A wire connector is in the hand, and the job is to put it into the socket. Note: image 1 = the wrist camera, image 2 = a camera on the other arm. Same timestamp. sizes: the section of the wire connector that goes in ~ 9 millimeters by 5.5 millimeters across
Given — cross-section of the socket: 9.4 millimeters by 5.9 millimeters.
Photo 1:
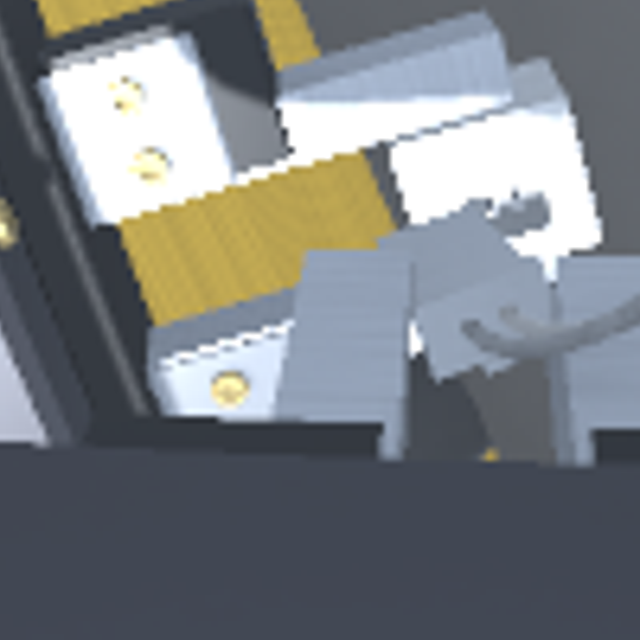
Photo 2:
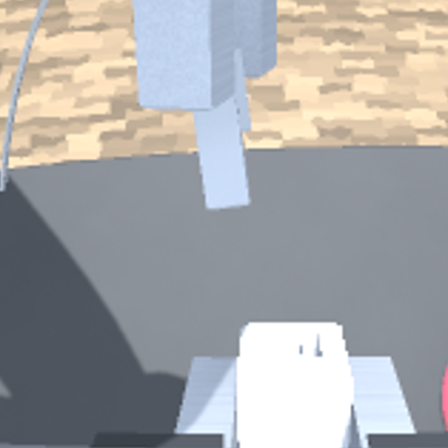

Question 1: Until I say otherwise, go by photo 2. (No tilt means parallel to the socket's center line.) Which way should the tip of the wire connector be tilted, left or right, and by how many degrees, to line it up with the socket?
Left, 7 degrees
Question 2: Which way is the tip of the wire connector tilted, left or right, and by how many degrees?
Right, 7 degrees
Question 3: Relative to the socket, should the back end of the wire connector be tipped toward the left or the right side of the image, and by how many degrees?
Toward the right side, 7 degrees
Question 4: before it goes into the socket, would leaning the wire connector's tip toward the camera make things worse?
yes
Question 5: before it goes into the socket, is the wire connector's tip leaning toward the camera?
yes
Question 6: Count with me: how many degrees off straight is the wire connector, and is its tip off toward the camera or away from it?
9 degrees, toward the camera.
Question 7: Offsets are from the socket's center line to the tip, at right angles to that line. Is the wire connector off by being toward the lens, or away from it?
Toward the lens, 8 mm.
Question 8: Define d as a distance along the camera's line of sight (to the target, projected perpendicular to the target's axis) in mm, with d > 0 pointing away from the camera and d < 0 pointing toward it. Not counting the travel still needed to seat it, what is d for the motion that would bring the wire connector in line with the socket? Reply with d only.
8
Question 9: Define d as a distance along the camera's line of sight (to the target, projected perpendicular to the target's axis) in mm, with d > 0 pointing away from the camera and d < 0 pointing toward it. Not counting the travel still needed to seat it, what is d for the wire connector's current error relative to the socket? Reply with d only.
-8
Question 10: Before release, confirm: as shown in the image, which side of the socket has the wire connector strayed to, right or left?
Left
